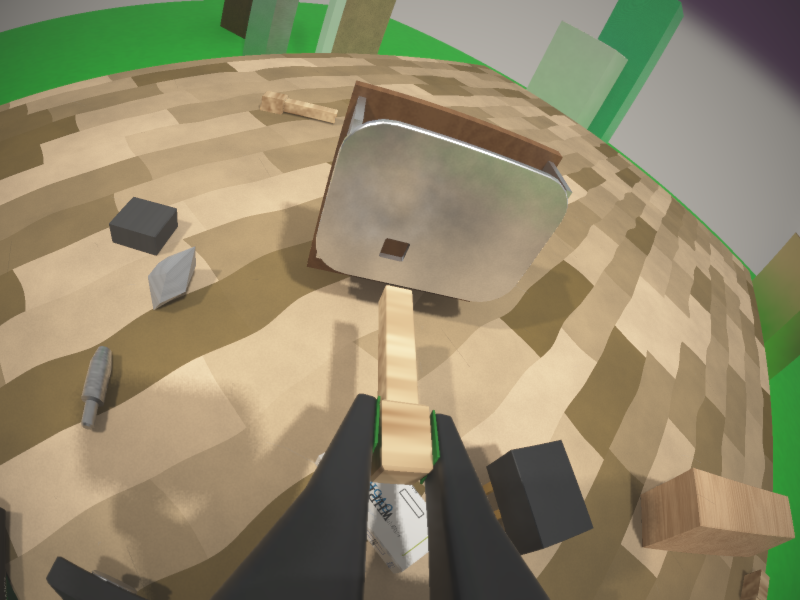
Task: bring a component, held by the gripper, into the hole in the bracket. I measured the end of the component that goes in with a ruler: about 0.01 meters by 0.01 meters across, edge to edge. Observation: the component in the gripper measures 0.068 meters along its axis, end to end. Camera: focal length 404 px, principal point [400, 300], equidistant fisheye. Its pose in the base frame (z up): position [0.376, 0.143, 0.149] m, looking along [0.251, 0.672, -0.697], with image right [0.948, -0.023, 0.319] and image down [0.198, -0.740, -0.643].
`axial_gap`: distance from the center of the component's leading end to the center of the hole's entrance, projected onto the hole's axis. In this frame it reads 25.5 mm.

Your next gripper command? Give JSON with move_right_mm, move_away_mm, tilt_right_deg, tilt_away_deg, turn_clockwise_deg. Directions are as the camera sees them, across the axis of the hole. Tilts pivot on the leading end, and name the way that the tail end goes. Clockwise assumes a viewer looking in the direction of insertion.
{"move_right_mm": 0.1, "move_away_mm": -0.2, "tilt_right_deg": 0, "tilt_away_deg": 0, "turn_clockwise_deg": 0}
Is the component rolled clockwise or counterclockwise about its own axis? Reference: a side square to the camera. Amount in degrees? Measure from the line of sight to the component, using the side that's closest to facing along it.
19 degrees clockwise
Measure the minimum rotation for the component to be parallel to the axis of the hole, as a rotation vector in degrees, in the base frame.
[0, 0, 0]
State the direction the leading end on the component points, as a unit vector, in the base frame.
[0.00, 1.00, 0.00]
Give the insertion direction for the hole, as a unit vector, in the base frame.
[0.00, 1.00, 0.00]
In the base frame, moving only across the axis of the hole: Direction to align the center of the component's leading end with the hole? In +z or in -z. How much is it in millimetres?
0.2 mm +z
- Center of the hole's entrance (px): [394, 250]
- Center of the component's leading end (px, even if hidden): [395, 296]
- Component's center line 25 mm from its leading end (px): [396, 352]
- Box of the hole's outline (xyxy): [378, 237, 410, 262]
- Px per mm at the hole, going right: 2.4
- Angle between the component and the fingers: 22 degrees
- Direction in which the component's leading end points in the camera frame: [-0.02, -0.74, 0.67]
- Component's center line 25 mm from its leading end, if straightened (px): [396, 352]
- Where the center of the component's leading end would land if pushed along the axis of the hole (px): [394, 250]
